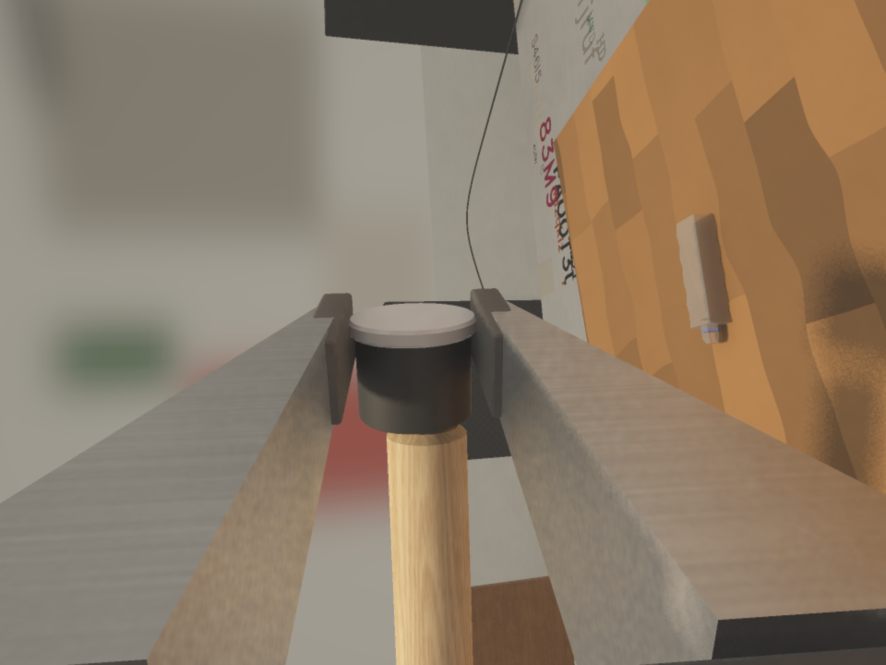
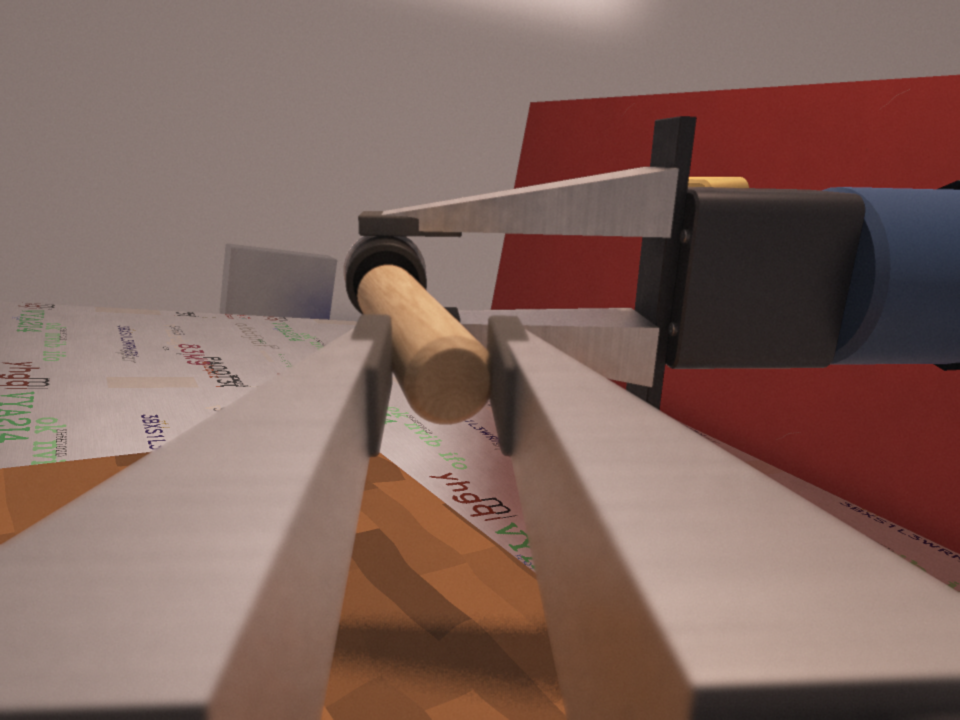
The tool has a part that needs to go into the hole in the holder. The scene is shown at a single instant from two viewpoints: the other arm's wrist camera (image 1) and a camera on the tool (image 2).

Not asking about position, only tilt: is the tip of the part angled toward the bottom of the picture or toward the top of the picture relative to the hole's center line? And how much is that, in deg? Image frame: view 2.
0 degrees
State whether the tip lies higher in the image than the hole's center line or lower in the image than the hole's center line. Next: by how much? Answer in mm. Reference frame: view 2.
Lower, 2.6 mm
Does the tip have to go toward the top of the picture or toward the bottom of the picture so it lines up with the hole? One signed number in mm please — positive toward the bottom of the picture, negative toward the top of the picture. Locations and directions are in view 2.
-2.6
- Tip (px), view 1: (426, 425)
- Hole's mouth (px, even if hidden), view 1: (415, 411)
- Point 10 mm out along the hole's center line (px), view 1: (416, 449)
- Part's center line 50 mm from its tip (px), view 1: (433, 615)
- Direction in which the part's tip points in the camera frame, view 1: [-0.03, -0.99, -0.10]
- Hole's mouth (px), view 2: (386, 283)
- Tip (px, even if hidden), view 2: (386, 293)
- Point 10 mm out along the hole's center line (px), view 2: (387, 290)
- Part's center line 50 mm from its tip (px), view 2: (417, 335)
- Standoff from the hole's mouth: 3.8 mm
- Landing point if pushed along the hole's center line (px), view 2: (386, 291)
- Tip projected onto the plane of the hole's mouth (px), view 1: (426, 410)
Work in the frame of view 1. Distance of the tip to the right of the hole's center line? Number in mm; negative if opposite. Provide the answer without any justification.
2.6
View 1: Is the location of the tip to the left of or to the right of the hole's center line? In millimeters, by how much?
Right, 2.6 mm
